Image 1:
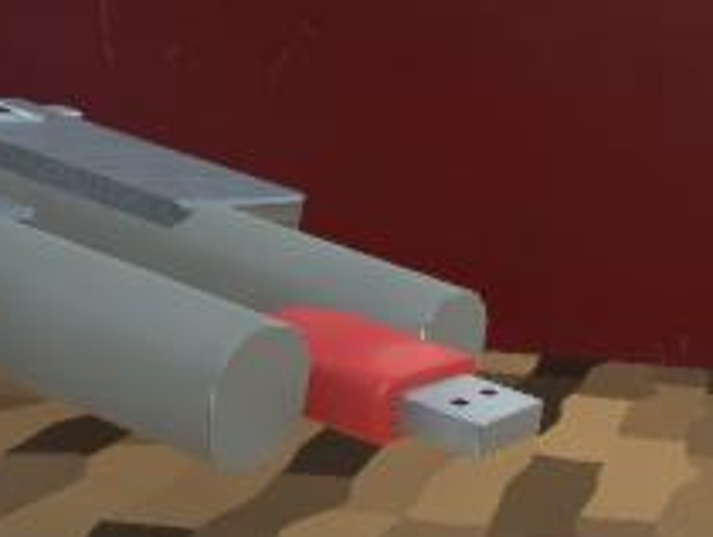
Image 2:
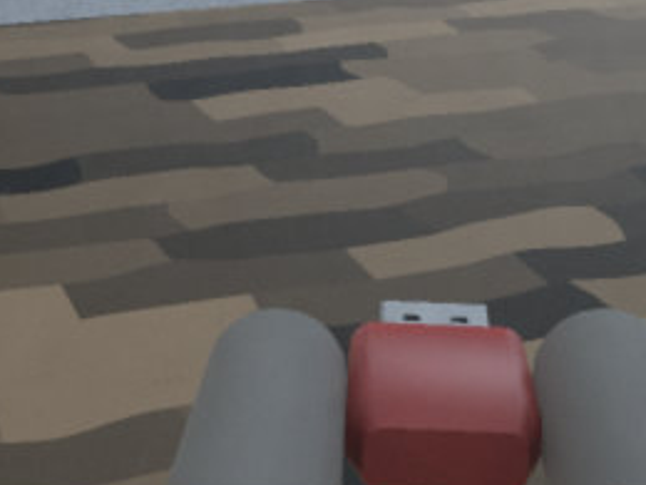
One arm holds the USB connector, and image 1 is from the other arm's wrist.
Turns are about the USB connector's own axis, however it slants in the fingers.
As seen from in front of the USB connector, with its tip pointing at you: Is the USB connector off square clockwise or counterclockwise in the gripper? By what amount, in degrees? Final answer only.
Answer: 2.6° counterclockwise
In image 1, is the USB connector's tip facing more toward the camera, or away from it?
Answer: toward
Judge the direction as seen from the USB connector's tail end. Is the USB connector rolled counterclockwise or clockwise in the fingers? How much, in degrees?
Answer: 2.6° clockwise
